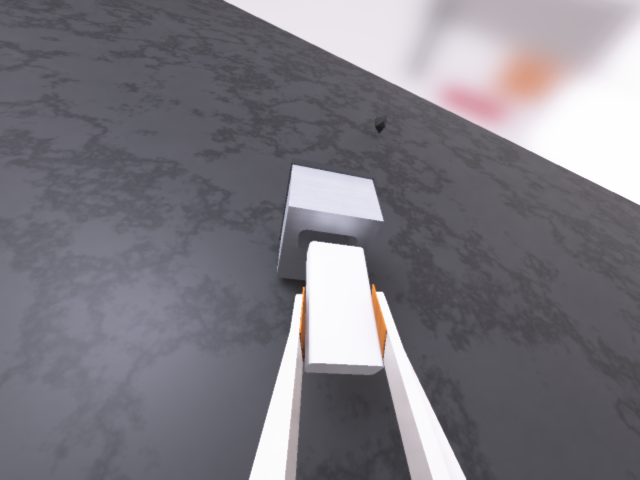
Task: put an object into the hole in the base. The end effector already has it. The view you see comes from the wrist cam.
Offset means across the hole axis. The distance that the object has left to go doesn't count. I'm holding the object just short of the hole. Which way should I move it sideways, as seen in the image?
Left.
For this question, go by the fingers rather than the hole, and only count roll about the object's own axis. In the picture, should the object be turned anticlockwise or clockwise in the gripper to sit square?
anticlockwise
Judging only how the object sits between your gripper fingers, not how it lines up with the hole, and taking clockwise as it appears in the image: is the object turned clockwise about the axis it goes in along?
Yes
